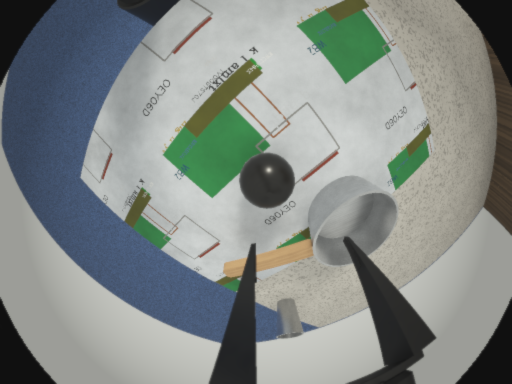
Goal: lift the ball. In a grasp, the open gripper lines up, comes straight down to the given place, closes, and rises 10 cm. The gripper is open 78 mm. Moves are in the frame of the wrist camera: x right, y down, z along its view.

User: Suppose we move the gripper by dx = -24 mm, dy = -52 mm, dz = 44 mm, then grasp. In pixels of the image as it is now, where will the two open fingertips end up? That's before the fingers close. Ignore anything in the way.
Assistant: (232, 183) and (305, 182)

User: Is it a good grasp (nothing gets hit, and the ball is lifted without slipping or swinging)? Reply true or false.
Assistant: true

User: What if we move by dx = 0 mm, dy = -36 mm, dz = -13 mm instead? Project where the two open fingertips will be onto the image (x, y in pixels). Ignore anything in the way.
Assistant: (256, 202) and (353, 198)

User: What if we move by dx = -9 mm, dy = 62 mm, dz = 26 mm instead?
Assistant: (247, 291) and (318, 286)

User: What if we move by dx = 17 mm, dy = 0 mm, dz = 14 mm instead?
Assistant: (274, 240) and (351, 233)

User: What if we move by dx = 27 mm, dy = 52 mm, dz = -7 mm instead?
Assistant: (286, 301) and (362, 287)

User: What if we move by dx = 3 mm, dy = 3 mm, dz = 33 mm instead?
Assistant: (259, 237) and (331, 233)

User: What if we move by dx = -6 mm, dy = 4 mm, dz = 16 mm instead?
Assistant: (249, 244) and (330, 239)

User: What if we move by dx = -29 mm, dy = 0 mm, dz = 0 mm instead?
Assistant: (220, 244) and (313, 241)
